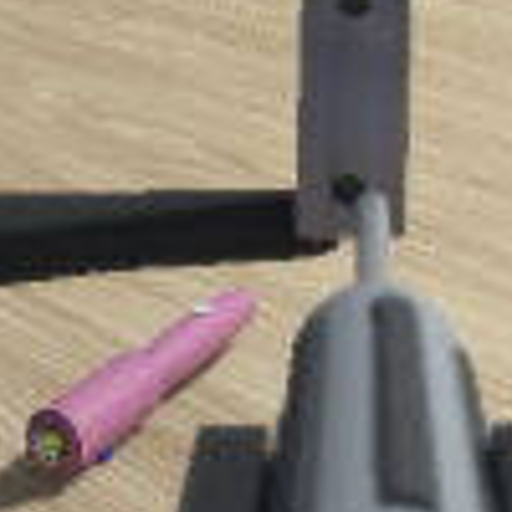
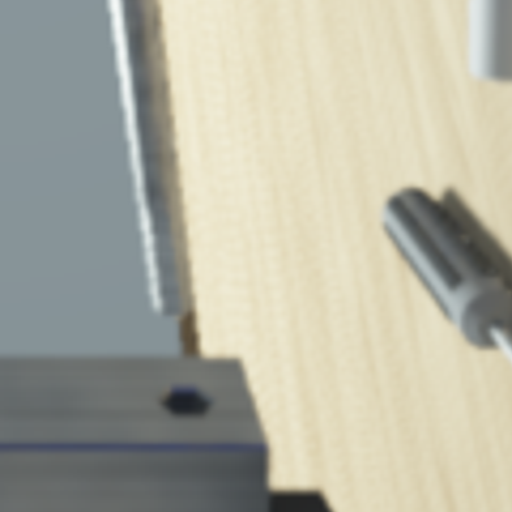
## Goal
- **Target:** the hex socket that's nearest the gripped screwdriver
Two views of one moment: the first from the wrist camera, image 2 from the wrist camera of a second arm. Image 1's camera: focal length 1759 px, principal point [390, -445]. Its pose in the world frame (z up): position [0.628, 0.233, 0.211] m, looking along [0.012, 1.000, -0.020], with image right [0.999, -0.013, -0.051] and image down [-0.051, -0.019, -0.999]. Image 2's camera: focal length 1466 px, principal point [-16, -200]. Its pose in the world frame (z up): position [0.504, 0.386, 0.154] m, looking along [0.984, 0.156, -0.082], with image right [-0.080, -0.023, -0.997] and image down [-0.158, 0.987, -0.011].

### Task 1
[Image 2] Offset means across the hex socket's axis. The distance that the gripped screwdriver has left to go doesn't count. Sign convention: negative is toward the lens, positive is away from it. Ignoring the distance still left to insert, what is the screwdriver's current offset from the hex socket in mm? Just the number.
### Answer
2.9

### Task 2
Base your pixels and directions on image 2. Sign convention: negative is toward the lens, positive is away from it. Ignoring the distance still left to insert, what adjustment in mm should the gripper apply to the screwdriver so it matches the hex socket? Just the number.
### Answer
-2.9

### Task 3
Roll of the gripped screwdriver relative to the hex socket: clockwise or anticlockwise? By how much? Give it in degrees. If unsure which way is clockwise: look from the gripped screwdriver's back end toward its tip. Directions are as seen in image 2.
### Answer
Hard to tell from this view: probably between 48 deg clockwise and 8 deg clockwise. I'd look again from closer, or from another side.

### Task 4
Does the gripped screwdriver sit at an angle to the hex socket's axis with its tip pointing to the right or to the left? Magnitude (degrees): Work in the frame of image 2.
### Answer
8 deg right

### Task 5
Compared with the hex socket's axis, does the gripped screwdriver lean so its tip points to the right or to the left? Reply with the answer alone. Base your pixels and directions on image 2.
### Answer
Right
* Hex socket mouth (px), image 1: [348, 190]
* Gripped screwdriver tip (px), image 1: [371, 205]
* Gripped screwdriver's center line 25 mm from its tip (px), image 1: [373, 255]
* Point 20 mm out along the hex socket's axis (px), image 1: [346, 251]
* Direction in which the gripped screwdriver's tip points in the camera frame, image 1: [-0.02, 0.15, 0.99]
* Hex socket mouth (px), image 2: [185, 400]
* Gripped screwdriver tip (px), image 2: [175, 308]
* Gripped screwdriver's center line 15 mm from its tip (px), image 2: [154, 149]
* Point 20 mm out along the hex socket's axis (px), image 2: [190, 184]
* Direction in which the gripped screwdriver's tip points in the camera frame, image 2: [0.14, 0.98, 0.16]
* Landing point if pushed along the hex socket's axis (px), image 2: [174, 381]
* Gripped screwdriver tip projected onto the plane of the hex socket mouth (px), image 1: [371, 185]

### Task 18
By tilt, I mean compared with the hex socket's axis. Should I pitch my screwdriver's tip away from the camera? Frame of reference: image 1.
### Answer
No.

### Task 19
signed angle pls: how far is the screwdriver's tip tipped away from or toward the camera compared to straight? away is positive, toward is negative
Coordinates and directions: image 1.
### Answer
+8°

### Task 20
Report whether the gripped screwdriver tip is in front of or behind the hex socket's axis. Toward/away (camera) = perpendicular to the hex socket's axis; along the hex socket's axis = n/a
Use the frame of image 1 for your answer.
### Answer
In front

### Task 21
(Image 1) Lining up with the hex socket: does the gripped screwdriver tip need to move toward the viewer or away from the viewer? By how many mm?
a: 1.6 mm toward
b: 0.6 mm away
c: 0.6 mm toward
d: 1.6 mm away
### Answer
b
